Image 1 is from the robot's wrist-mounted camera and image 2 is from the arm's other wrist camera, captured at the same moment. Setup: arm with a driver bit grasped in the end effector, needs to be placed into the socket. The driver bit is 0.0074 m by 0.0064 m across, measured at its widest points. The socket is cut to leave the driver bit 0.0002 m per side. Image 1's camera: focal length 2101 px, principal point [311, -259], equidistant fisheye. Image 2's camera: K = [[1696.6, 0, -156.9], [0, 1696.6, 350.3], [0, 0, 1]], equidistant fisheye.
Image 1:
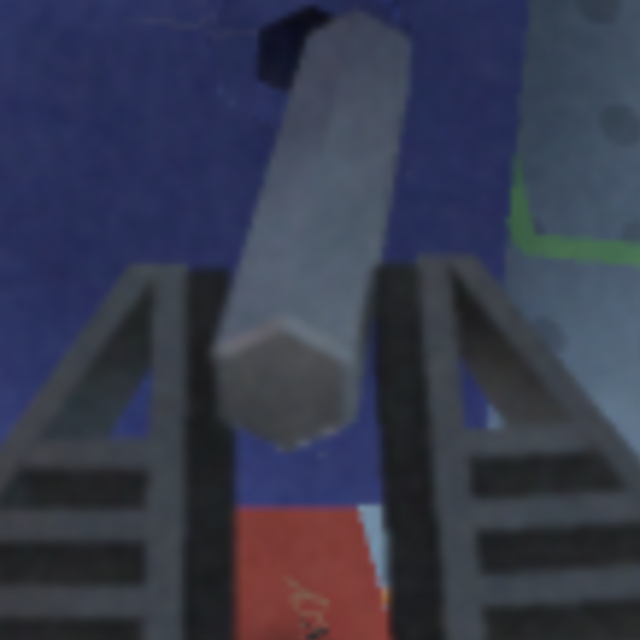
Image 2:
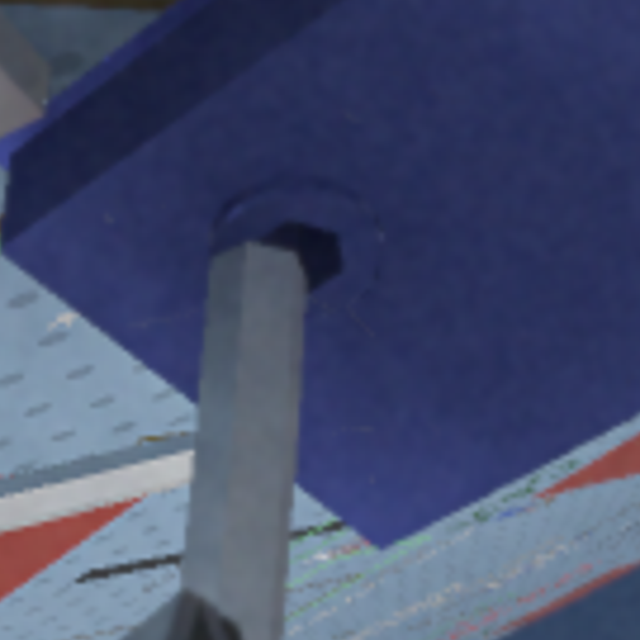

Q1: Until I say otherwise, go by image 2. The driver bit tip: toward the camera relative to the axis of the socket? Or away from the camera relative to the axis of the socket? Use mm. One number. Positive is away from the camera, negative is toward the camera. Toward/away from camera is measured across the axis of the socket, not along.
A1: -1.7

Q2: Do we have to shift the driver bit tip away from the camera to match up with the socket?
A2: Yes

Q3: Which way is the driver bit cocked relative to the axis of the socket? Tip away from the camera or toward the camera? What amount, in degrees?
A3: 14 deg toward

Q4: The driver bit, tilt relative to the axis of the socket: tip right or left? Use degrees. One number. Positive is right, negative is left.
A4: 5

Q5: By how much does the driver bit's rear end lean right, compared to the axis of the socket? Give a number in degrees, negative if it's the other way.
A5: -5
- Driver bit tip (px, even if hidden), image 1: [358, 60]
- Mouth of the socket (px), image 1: [308, 54]
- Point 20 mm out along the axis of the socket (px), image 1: [319, 240]
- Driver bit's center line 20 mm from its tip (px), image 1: [330, 185]
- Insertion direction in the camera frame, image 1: [-0.03, -0.42, 0.91]
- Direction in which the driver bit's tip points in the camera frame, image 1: [0.10, -0.21, 0.97]
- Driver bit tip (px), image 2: [258, 265]
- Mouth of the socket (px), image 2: [296, 258]
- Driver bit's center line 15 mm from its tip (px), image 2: [246, 445]
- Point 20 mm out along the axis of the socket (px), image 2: [305, 458]
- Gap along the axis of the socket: 2.5 mm
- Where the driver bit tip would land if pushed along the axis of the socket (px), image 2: [258, 242]
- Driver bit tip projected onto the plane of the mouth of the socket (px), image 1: [356, 39]

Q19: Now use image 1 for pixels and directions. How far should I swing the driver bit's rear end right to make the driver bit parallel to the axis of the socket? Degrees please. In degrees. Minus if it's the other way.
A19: 7

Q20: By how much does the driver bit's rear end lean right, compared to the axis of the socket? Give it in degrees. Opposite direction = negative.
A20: -7
